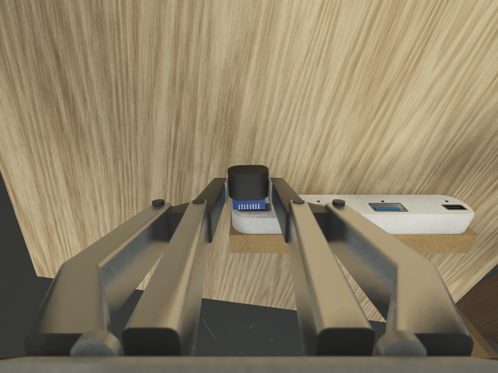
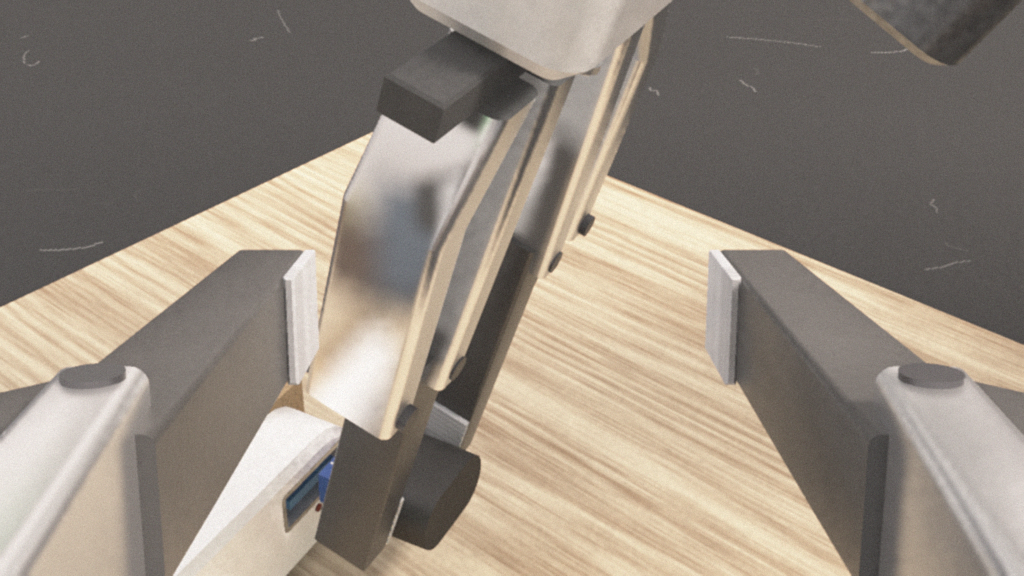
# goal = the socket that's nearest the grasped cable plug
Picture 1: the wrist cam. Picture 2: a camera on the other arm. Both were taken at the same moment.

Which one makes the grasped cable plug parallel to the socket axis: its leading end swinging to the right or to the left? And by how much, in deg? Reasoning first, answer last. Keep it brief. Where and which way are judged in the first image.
Leading end at (249, 206)
20 mm back along its center line: (248, 178)
If it were straight, that would be at (249, 179)
The difference has a component of 0.8 px to the left
At about 1.65 px/mm, that's 0.8 / 1.65 = 0.5 mm
Its tail end leans asin(0.5 / 20) = 1° that way, so its leading end points to the right
Answer: left, 1 deg
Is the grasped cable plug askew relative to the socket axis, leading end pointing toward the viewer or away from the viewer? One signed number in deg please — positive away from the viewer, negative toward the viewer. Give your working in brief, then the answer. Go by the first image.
If it were straight, the grasped cable plug would be seen about 55° from end-on
It's seen about 57° from end-on
Its tail end leans 57 - 55 = 2° away from the viewer, so its leading end points toward the viewer
Answer: -2
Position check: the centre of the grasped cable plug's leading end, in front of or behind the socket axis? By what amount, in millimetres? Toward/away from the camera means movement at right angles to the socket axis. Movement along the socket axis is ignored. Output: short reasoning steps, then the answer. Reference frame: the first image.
The first image: leading end at (249, 206), socket at (254, 207)
The second image: leading end at (345, 458), socket at (315, 483)
Let g be the gap along the axis, d the offset away from the first image's camera, and s the offset to the right in the first image
s ≈ -3.6 mm
In the first image it looks 0.5 mm out along the axis: 0.82 g + 0.57 d + 0.01 s = 0.5
In the second image it looks -7.2 mm across the axis (down is positive): 0.65 d + 0.76 s = -7.2
Solving: g = 5.4 mm, d = -6.9 mm
Answer: in front, 6.9 mm
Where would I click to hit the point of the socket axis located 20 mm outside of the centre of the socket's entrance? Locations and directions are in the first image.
(254, 181)
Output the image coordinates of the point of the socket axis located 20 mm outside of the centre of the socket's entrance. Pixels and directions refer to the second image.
(395, 516)
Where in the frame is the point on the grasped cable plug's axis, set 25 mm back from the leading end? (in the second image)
(449, 500)
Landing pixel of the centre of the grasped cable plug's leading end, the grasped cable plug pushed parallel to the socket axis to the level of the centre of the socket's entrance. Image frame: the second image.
(324, 449)
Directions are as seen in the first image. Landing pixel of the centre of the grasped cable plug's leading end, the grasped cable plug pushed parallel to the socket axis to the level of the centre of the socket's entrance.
(249, 213)
